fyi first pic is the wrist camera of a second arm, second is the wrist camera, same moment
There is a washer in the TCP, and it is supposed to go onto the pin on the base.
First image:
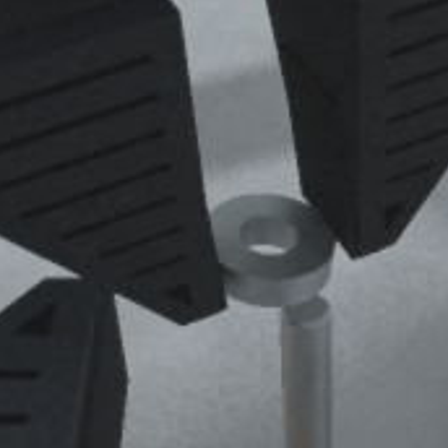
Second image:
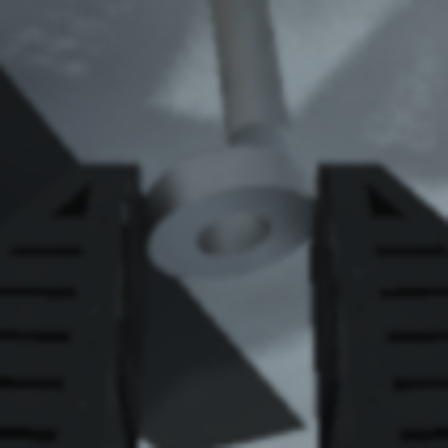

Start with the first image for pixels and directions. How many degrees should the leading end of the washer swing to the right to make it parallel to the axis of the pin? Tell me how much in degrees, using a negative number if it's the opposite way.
7
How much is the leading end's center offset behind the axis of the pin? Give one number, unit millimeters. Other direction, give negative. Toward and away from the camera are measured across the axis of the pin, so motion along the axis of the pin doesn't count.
0
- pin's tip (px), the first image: (305, 307)
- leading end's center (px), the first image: (265, 263)
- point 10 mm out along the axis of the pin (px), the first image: (304, 243)
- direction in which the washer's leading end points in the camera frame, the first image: [-0.11, 0.80, 0.60]
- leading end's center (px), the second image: (223, 194)
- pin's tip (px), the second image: (260, 147)
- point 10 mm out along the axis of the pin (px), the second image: (272, 231)
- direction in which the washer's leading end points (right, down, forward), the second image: [-0.21, -0.76, 0.62]
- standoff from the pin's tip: 7 mm
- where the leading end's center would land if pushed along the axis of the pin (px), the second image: (217, 137)
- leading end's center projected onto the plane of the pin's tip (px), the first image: (267, 306)
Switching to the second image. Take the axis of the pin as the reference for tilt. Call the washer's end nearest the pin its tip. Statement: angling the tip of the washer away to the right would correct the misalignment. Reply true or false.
true
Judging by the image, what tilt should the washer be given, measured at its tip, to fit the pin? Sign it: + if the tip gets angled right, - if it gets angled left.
6°
